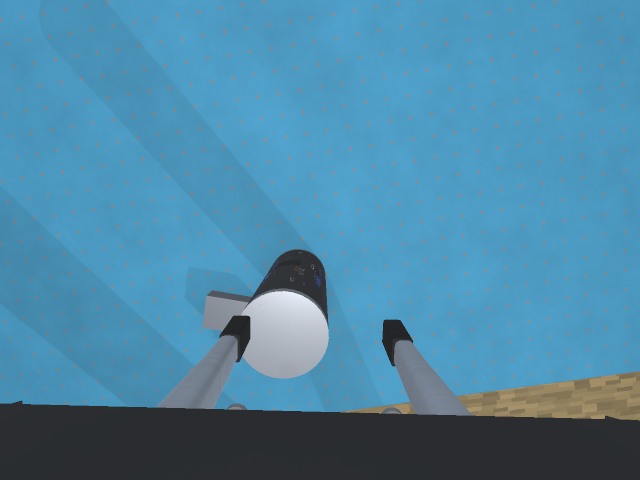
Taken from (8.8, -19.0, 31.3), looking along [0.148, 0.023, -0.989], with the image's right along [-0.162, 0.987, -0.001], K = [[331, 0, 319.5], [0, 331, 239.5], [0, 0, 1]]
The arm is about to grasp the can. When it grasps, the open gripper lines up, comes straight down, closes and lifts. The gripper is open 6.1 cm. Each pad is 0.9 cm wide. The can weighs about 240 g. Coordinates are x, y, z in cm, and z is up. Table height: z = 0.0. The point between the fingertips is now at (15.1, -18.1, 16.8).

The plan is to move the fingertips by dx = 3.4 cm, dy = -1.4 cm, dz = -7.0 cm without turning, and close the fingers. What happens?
It's held firmly, and lifts cleanly.

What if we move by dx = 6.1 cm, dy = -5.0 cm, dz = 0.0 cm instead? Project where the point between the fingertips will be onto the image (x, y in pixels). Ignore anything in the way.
(194, 431)

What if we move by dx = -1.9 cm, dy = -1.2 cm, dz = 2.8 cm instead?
(291, 306)

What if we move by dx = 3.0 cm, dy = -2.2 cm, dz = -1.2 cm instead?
(265, 368)

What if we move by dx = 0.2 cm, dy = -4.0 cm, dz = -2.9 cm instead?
(244, 300)
